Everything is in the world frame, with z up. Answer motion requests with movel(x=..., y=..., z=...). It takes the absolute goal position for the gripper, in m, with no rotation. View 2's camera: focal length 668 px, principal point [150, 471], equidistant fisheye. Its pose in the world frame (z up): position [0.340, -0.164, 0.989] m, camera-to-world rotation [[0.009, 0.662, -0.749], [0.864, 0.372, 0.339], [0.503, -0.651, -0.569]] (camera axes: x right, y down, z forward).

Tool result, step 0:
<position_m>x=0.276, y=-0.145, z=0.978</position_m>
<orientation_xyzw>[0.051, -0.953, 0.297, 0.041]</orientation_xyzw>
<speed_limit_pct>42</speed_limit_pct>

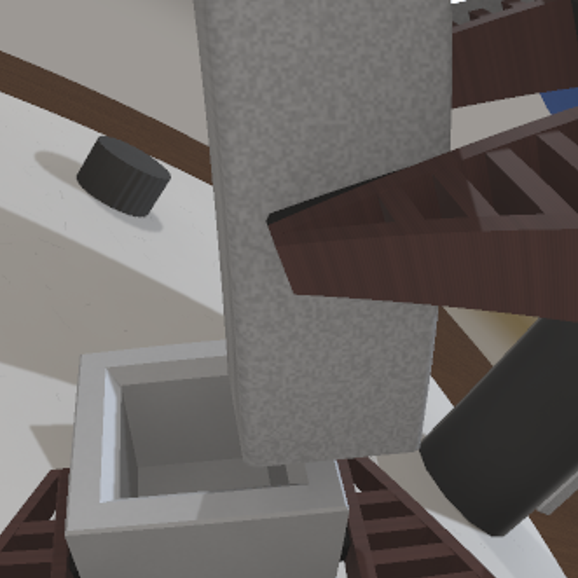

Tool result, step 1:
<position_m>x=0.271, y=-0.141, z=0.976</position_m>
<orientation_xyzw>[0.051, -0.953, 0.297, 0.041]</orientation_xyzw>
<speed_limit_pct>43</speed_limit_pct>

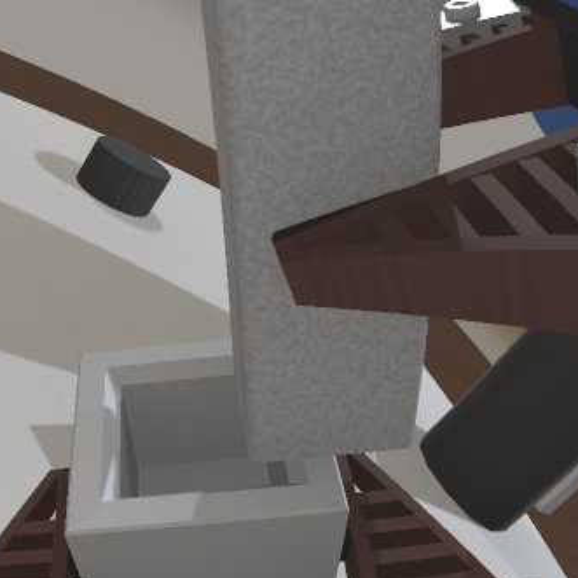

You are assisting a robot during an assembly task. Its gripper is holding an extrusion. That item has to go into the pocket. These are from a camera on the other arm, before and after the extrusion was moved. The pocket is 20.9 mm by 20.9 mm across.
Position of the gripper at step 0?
x=0.276, y=-0.145, z=0.978

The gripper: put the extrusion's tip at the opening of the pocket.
movel(x=0.269, y=-0.152, z=0.965)
